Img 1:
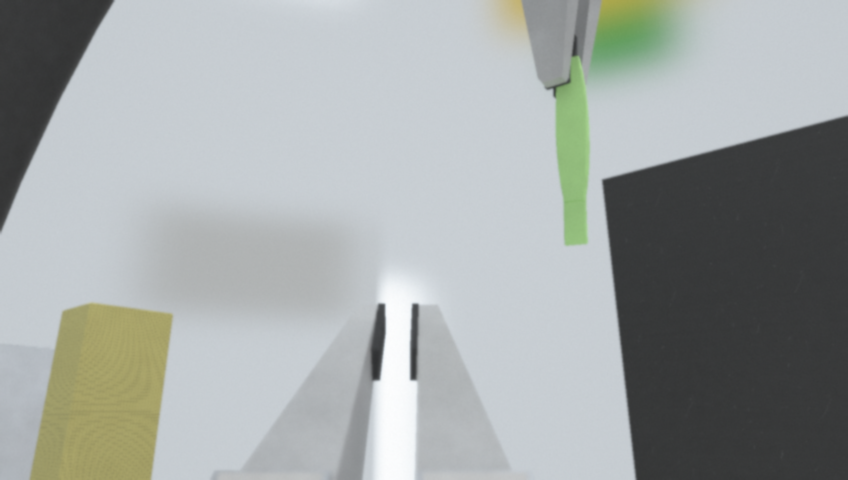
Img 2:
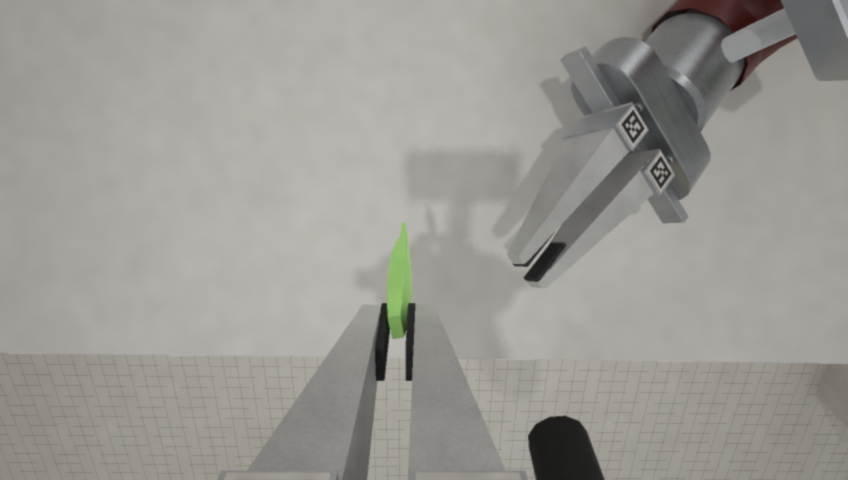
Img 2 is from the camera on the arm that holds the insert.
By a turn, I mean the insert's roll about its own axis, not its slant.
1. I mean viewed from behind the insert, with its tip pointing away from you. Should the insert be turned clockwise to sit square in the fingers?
Yes
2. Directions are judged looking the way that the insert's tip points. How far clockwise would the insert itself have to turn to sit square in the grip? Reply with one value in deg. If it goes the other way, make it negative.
9
